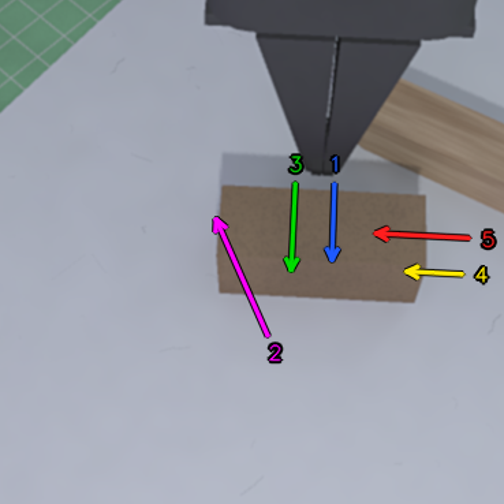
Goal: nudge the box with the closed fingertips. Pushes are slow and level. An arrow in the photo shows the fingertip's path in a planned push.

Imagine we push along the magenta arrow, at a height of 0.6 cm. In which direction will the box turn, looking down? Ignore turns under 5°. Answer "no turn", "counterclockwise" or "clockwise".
clockwise

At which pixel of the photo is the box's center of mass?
(320, 245)

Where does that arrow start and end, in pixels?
From (267, 335) to (216, 219)
